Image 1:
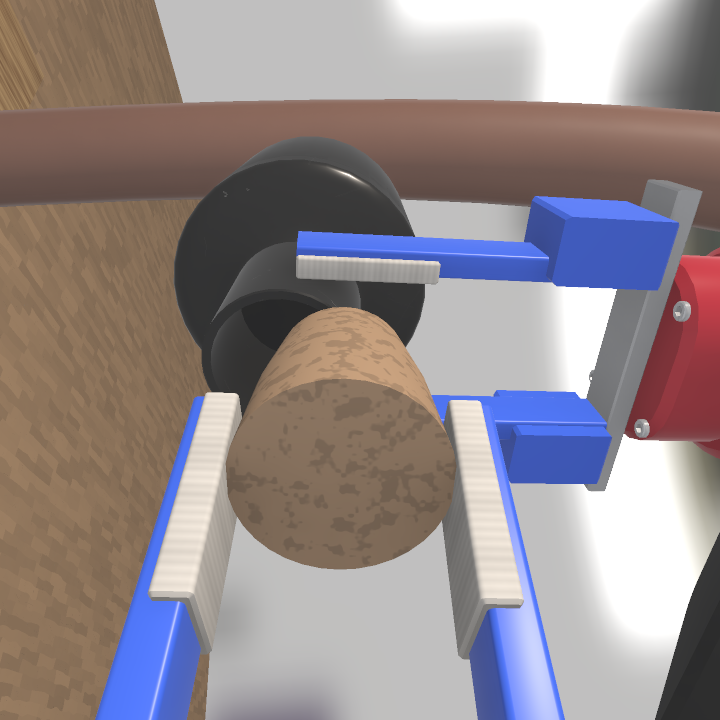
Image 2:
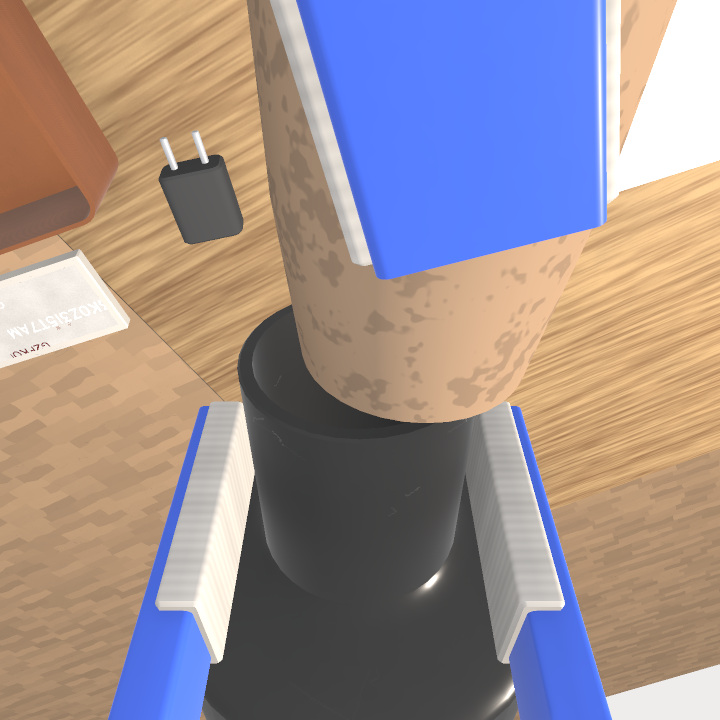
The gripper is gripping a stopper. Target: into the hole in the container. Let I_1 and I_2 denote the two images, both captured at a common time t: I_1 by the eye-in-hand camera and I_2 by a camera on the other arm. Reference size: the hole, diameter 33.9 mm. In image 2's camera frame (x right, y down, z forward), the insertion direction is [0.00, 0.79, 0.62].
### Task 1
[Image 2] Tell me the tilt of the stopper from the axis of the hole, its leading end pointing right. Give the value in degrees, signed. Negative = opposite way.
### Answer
-2

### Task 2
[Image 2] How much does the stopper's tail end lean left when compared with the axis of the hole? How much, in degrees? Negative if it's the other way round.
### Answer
-2

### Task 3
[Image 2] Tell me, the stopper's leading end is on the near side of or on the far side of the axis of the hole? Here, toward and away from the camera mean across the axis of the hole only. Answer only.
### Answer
Near side
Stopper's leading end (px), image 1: [342, 368]
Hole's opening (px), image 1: [282, 365]
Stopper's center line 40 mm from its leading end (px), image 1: [341, 481]
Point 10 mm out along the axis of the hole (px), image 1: [277, 386]
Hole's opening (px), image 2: [359, 353]
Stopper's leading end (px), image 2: [412, 344]
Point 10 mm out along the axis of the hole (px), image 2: [359, 299]
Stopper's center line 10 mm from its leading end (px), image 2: [420, 275]
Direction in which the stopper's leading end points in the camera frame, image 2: [-0.03, 0.78, 0.62]
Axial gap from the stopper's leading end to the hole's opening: 12 mm
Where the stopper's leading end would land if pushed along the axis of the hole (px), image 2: [407, 415]
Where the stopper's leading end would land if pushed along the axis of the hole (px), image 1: [343, 344]

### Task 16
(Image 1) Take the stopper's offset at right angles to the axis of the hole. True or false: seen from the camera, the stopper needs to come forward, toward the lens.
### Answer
False

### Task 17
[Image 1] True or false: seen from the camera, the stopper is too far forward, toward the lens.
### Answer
True
